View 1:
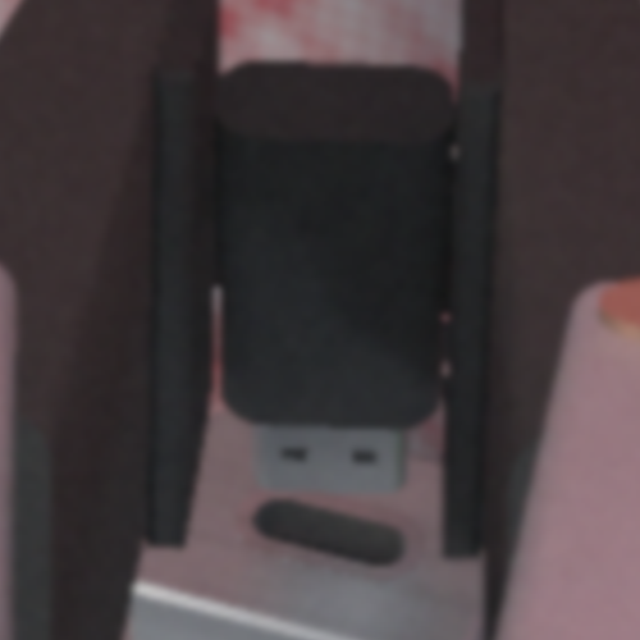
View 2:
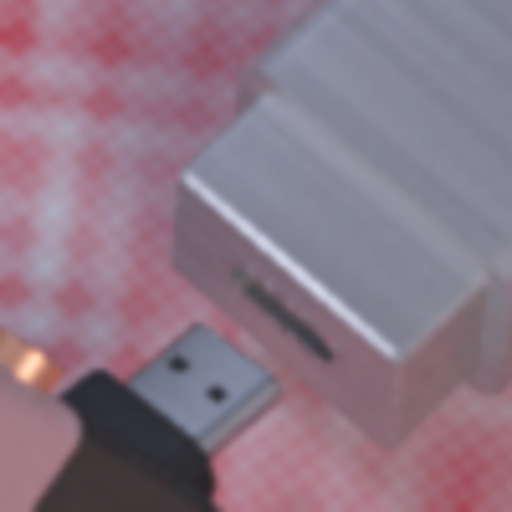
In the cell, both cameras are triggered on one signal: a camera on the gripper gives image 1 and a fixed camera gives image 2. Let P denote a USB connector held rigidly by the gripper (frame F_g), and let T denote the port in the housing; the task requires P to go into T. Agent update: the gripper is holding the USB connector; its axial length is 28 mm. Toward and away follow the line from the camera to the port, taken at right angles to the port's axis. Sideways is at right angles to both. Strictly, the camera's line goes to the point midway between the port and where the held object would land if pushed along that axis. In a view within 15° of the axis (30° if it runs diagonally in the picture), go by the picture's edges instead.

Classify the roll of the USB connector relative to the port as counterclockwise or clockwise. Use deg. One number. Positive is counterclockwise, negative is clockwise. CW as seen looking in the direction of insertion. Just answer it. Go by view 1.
18

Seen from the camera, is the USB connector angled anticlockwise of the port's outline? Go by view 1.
Yes

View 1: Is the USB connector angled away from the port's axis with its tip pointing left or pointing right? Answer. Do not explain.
left

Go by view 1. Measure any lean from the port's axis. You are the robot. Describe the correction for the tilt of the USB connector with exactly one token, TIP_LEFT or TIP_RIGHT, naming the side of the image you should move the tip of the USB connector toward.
TIP_RIGHT
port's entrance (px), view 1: [329, 532]
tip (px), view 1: [330, 477]
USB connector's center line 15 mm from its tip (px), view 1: [332, 286]
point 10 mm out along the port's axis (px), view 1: [319, 408]
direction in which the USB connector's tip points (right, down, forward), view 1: [-0.03, 0.75, 0.66]
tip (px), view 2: [240, 359]
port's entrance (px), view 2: [282, 314]
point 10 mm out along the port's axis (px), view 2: [171, 419]
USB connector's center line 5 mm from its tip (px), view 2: [181, 408]
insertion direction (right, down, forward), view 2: [0.68, -0.59, 0.43]
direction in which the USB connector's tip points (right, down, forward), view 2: [0.73, -0.55, 0.41]
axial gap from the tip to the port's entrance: 4 mm
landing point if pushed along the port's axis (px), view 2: [282, 320]
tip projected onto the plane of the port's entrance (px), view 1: [333, 523]

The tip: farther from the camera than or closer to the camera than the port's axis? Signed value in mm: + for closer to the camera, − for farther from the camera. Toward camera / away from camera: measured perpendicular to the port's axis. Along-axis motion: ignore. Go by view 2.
-1
